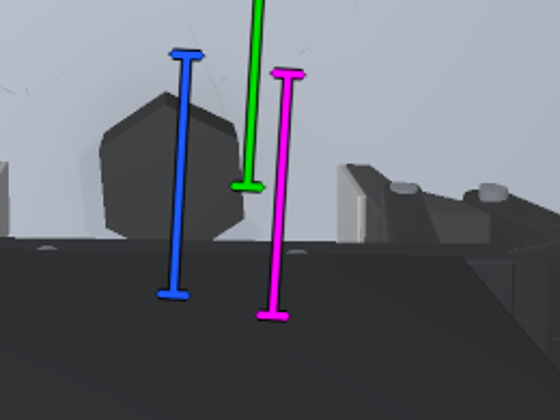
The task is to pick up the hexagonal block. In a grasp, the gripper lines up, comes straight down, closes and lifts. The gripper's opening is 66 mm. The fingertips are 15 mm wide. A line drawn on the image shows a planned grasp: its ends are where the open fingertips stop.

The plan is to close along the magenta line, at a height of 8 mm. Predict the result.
The fingers miss it, and close on air.
